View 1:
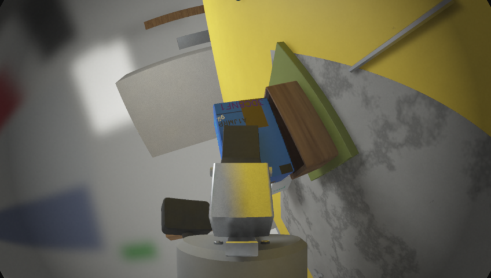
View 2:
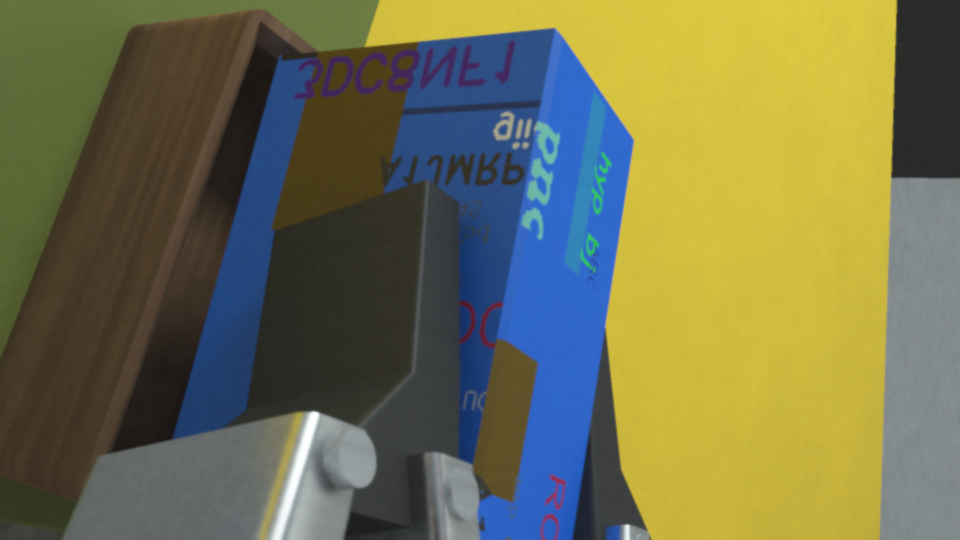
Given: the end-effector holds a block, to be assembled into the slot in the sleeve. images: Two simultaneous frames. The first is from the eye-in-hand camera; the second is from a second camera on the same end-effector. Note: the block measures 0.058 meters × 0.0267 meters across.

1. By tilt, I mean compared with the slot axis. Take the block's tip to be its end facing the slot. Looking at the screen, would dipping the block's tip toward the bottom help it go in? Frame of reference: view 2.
No
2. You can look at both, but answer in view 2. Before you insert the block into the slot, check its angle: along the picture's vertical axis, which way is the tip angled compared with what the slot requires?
Down
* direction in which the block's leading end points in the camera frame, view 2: [-0.88, -0.02, 0.48]
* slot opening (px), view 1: (280, 133)
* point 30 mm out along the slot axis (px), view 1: (241, 145)
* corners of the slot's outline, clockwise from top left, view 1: (267, 92), (302, 164), (291, 174), (263, 112)
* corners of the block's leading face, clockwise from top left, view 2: (277, 64), (378, 150), (288, 528), (155, 498)
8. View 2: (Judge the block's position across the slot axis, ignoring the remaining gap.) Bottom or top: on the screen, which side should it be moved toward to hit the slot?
top
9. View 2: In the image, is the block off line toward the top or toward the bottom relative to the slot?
Toward the bottom
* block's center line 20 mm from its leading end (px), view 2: (410, 306)
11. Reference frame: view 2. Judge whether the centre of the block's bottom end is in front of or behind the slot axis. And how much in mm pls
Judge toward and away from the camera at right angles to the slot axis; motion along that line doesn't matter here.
2 mm in front
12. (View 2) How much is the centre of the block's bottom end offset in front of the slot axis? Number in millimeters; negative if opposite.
2
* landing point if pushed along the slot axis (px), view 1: (280, 137)
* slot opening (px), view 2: (270, 284)
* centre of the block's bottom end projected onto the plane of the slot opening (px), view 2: (258, 297)
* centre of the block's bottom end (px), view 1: (275, 139)
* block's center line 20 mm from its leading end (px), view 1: (249, 144)
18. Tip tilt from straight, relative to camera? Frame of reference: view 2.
7° toward the camera.
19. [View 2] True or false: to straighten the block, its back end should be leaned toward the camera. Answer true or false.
true
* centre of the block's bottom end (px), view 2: (282, 300)
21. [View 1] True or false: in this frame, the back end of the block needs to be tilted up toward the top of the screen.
False
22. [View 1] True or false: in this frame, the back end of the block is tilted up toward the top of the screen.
True
